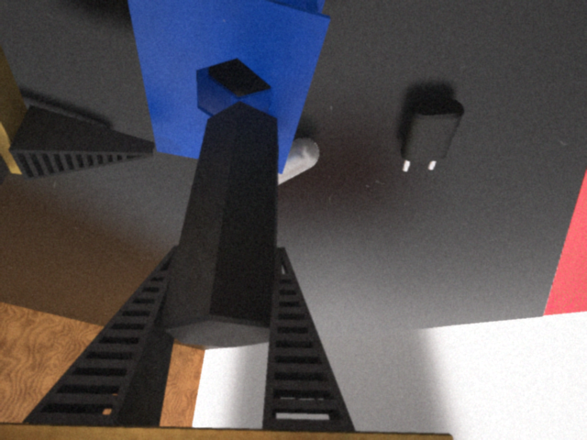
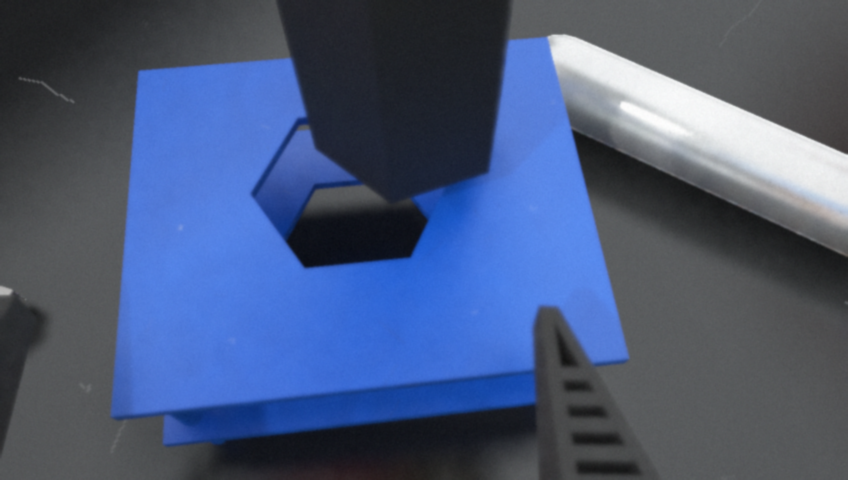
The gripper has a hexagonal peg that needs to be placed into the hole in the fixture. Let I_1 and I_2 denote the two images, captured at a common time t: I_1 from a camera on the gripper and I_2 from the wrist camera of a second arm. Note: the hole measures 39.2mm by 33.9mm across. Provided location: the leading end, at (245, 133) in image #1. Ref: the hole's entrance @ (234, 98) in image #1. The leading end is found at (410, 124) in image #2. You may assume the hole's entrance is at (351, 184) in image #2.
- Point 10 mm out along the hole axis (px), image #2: (346, 156)
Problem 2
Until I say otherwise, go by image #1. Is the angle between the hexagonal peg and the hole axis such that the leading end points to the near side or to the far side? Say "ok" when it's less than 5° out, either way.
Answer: ok
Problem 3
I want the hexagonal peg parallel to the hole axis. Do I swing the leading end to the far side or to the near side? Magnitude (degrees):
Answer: Near side, 2°
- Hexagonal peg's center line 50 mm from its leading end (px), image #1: (235, 215)
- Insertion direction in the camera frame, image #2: [-0.01, 0.44, 0.90]
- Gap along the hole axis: 7.6 mm
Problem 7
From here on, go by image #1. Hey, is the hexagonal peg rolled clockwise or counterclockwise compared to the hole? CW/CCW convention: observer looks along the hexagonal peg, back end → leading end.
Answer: Counterclockwise
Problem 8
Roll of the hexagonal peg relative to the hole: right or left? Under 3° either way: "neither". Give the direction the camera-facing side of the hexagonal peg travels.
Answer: Left
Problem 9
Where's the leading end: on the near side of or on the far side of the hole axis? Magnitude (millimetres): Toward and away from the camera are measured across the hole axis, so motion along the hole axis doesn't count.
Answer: Far side, 11.9 mm
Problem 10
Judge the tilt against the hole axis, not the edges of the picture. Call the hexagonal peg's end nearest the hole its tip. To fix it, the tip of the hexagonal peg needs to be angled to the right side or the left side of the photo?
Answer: It needs to be angled to the right side.
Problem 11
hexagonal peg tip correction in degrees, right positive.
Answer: 2
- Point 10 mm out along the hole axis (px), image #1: (230, 112)
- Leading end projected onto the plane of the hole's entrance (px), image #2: (410, 146)
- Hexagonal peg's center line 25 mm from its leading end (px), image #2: (405, 26)
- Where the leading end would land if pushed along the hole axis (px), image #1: (247, 122)
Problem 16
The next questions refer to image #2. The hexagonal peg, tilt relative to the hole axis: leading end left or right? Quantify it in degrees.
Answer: Right, 1°
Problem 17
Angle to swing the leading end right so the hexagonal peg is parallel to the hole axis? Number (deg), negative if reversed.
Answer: -1
